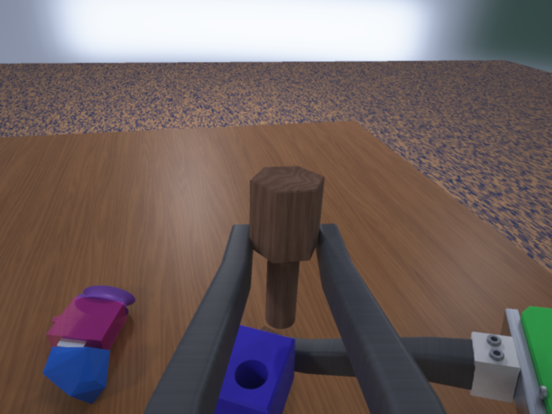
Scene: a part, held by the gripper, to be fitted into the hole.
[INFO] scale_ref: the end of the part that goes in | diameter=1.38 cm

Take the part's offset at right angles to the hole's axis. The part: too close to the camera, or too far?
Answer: Too far
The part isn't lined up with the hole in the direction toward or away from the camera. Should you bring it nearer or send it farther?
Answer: Nearer
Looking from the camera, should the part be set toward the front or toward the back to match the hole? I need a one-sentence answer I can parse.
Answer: It should be set toward the front.
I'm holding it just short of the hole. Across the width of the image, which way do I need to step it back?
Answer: To the left.
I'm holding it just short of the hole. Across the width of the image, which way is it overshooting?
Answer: To the right.
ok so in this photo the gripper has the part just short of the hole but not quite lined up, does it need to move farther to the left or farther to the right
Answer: farther to the left
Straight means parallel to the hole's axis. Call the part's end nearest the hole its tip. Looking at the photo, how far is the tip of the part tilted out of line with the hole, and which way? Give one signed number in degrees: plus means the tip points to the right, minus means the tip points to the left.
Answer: -2°
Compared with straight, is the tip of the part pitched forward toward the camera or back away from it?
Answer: The tip is pitched forward toward the camera.
